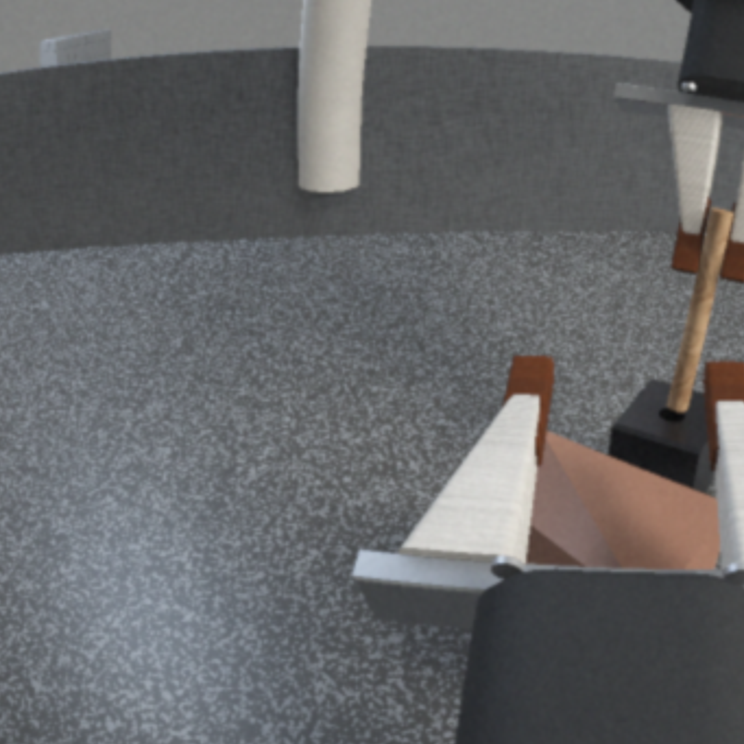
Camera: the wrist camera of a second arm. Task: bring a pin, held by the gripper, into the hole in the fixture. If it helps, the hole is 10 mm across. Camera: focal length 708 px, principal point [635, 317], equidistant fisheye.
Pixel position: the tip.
[677, 406]

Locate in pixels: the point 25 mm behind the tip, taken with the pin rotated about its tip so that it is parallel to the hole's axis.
[687, 345]

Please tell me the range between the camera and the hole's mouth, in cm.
25.8 cm

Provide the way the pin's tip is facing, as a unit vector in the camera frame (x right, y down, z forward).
[-0.19, 0.93, 0.30]

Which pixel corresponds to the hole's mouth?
[672, 414]

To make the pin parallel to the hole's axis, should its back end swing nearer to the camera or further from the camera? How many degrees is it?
nearer, 7°

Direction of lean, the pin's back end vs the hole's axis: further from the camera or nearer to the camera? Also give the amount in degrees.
further, 7°

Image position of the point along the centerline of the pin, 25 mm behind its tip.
[692, 342]

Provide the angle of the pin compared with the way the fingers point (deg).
19°

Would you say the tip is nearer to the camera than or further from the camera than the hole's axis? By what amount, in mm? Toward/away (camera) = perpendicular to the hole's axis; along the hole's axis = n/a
further, 0.9 mm

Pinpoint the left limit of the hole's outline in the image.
[658, 412]

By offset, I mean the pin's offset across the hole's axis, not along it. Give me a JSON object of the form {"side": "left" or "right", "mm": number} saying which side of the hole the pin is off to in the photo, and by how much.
{"side": "right", "mm": 1.4}

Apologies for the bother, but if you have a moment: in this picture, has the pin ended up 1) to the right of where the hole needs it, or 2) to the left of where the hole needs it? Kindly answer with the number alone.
1

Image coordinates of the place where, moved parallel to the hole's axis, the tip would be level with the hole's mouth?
[675, 414]

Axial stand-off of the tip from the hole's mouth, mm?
3.2 mm
